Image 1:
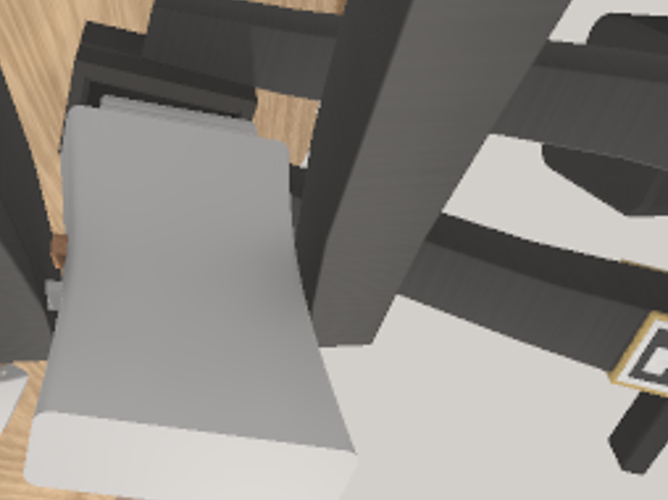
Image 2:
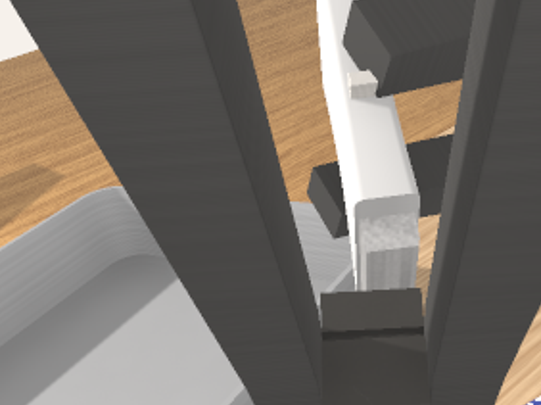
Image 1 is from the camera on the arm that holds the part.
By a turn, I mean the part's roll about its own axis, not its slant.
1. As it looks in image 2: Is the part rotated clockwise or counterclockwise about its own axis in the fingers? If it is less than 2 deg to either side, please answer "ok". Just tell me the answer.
counterclockwise

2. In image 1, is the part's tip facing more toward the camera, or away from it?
away

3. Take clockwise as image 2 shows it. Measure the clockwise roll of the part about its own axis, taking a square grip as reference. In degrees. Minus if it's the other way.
-15

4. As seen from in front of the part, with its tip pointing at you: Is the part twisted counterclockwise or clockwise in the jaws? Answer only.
counterclockwise

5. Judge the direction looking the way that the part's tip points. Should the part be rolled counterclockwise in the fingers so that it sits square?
yes
